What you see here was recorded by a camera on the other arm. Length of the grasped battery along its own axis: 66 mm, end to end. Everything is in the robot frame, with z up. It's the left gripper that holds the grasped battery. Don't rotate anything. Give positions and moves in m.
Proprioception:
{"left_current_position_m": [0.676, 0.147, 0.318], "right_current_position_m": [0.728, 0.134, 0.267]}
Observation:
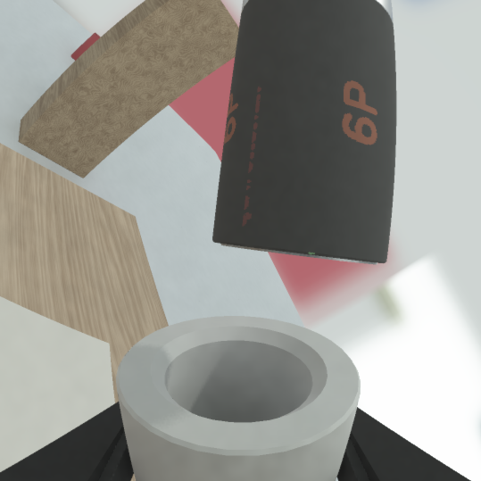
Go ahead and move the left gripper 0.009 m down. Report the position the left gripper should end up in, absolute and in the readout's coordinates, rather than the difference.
[0.676, 0.147, 0.309]
